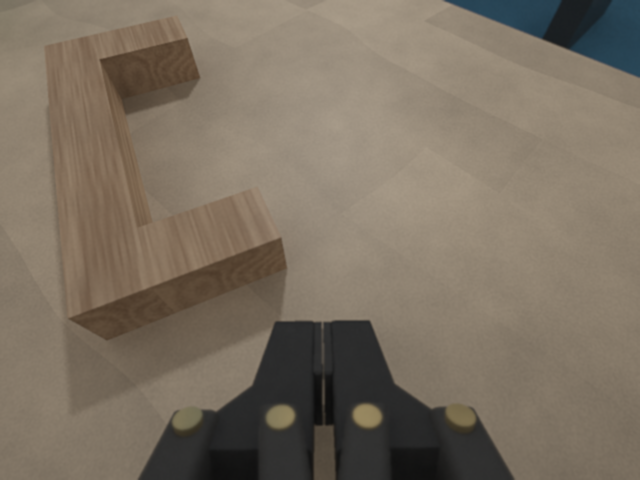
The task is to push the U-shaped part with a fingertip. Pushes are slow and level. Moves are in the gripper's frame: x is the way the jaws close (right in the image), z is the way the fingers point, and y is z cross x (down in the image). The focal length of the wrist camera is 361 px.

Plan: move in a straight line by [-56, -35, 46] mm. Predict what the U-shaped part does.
It slides along with almost no turn.

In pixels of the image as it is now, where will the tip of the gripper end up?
[155, 176]
